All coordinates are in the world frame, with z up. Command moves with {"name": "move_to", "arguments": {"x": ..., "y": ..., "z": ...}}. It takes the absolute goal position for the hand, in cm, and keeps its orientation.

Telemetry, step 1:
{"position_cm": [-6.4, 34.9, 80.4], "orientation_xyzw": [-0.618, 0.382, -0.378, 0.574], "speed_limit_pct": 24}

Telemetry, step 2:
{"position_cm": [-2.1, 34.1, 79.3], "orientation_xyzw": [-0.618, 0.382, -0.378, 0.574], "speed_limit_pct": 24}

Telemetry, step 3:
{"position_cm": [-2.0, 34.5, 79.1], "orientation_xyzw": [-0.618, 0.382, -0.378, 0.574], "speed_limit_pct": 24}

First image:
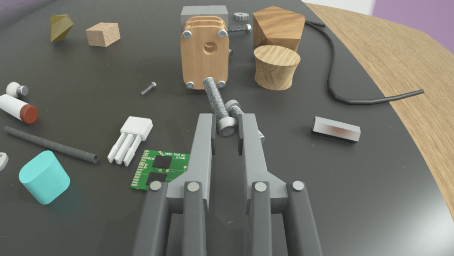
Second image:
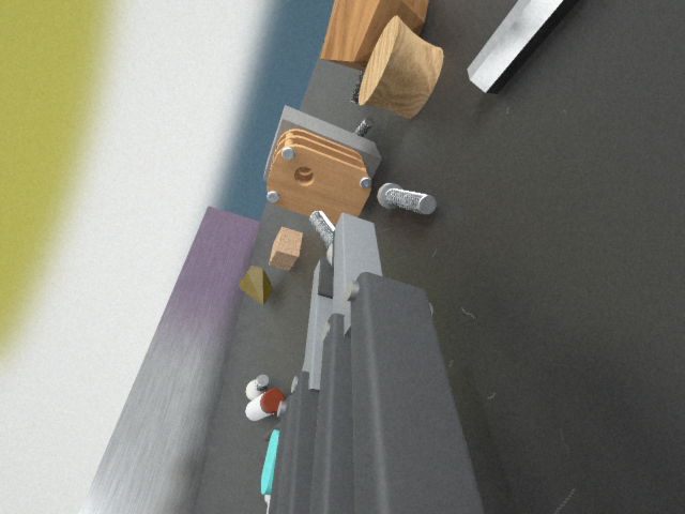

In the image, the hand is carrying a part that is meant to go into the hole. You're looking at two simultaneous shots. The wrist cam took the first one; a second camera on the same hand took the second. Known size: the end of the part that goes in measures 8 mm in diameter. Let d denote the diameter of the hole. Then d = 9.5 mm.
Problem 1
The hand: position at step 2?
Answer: [-2.1, 34.1, 79.3]
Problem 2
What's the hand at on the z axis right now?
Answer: 79.1
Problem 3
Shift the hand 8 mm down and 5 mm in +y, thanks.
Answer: {"name": "move_to", "arguments": {"x": -2.0, "y": 35.0, "z": 78.3}}
